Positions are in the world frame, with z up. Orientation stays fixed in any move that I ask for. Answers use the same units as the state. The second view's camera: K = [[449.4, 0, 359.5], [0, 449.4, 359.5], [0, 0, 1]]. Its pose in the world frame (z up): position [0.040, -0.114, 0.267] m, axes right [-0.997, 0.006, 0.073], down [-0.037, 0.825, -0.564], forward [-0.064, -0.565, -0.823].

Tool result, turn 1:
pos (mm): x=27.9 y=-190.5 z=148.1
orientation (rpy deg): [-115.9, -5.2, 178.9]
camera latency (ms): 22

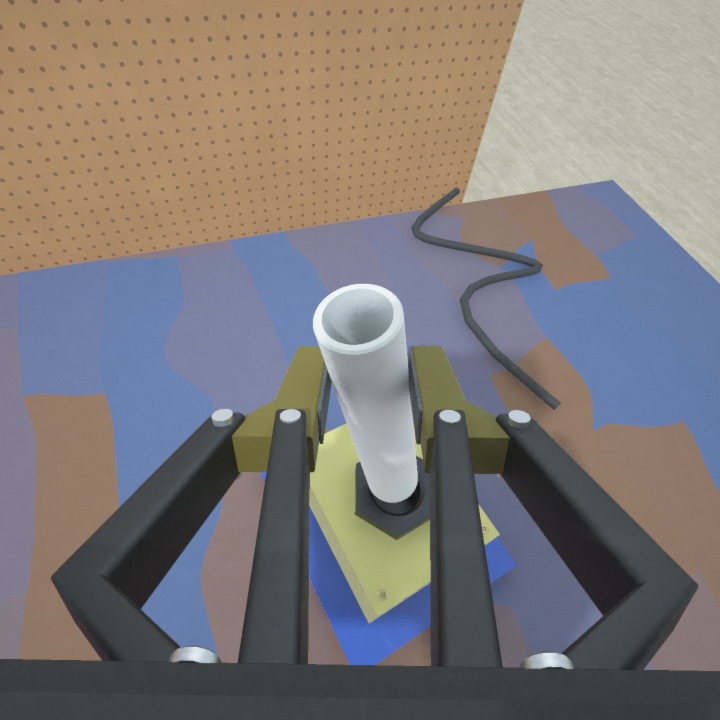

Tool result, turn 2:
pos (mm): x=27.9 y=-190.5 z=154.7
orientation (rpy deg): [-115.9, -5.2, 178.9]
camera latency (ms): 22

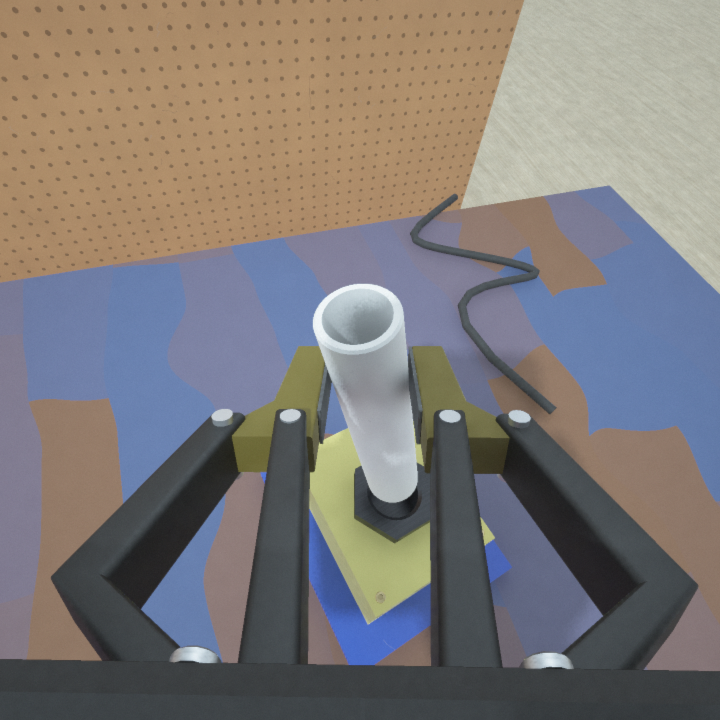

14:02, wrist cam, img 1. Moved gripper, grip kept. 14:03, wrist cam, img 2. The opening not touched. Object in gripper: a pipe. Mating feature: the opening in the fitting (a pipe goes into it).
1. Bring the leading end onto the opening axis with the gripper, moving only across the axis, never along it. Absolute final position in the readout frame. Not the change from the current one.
x=24.4 y=-190.0 z=154.7

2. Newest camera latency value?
22 ms

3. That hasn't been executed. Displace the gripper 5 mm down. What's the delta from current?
x=0.0 y=0.0 z=-5.0
